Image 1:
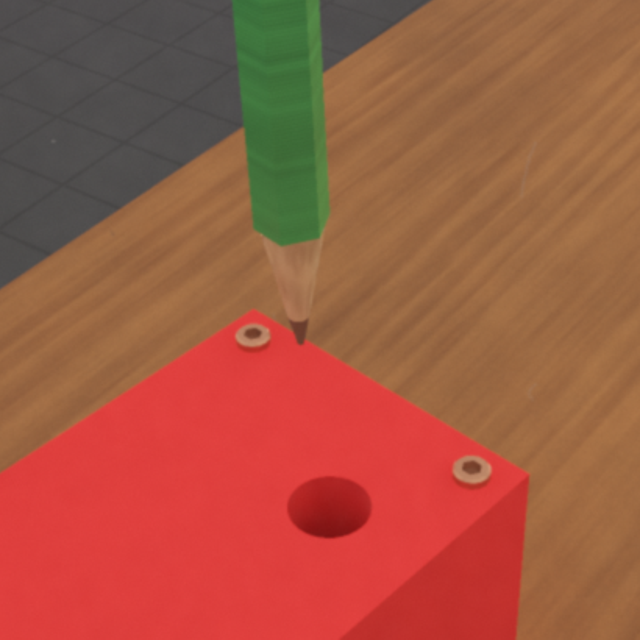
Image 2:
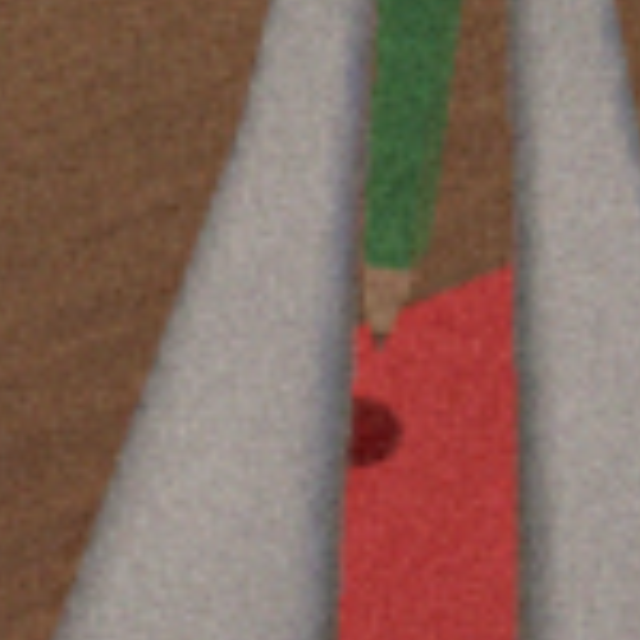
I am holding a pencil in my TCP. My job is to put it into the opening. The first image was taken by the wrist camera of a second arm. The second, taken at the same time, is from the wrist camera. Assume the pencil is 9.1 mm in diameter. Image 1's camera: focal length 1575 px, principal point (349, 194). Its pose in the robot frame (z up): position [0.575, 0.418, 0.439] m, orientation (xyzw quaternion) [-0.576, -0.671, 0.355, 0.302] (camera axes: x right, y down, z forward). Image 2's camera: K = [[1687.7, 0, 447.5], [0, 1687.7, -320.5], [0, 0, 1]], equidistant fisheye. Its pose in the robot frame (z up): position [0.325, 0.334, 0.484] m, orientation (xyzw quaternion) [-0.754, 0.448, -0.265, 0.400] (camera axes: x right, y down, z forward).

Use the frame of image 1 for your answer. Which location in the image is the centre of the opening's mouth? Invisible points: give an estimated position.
(329, 506)
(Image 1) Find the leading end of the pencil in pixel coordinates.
(300, 342)
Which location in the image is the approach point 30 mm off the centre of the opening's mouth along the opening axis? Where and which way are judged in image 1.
(326, 327)
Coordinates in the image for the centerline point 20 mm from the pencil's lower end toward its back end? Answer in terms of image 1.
(291, 217)
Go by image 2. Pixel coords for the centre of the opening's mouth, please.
(360, 431)
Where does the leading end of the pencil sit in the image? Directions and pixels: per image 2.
(378, 349)
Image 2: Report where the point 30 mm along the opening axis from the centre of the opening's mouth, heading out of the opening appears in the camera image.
(361, 301)
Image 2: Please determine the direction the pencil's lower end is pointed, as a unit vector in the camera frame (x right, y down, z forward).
[-0.09, 0.87, 0.48]
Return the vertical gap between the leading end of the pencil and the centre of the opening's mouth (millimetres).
25.3
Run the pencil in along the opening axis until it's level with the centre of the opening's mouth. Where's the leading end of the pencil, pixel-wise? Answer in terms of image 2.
(376, 455)
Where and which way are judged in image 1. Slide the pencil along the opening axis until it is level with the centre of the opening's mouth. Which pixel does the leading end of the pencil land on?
(305, 490)
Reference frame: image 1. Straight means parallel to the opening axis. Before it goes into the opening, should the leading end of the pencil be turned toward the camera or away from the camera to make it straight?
toward
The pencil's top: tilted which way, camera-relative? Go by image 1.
Toward the camera.
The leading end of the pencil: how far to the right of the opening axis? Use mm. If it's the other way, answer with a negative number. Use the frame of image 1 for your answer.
-3.2
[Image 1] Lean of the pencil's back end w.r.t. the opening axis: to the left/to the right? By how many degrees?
2° left
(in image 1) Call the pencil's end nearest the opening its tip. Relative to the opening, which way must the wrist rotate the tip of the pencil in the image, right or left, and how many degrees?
Left, 2 degrees
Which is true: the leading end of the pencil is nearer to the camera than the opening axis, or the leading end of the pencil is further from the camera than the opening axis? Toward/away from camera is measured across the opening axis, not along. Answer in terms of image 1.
further
